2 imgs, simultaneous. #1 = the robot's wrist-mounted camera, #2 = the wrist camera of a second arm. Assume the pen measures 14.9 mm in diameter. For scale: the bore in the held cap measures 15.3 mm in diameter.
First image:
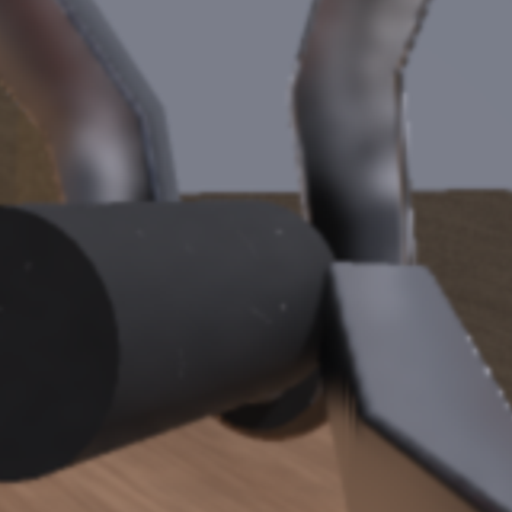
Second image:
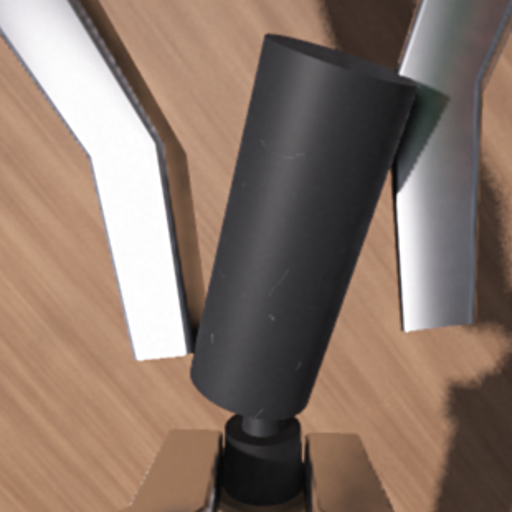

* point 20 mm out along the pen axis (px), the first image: (218, 411)
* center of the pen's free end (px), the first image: (248, 379)
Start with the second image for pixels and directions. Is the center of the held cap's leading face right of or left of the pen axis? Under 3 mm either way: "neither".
neither
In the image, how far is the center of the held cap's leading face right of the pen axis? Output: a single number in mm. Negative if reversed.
-2.2
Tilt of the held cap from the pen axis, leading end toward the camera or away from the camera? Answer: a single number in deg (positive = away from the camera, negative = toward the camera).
2.9
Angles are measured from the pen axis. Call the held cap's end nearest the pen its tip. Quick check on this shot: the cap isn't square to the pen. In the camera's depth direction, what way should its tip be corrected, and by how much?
Toward the camera, 2.9°
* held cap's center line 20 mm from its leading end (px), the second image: (284, 263)
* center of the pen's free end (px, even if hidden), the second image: (262, 384)
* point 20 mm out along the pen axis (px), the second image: (262, 265)
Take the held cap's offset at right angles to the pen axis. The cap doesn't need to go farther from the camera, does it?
Yes, it does.
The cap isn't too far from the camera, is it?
No, it isn't.
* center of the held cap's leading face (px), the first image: (250, 298)
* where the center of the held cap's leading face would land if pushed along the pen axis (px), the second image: (249, 408)
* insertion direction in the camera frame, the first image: [0.17, -0.14, 0.98]
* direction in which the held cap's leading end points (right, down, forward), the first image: [0.42, -0.13, 0.90]
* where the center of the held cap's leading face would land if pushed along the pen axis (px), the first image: (255, 295)
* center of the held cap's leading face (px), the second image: (249, 386)
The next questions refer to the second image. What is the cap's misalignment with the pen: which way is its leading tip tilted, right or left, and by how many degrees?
Left, 15.0 degrees
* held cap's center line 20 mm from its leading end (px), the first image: (160, 315)
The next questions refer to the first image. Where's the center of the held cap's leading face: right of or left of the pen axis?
right
